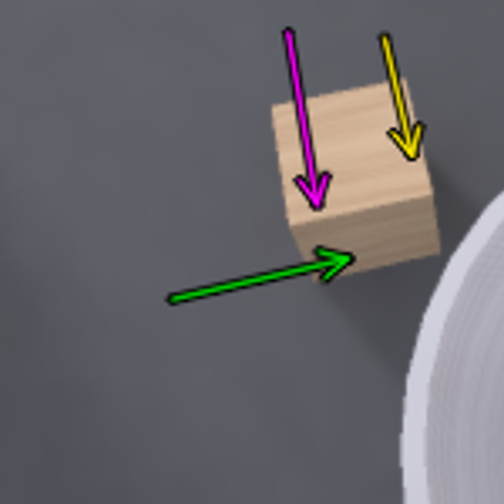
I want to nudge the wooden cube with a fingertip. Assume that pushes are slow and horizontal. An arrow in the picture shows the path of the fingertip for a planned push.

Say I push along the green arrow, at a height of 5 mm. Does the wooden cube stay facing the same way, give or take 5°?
No
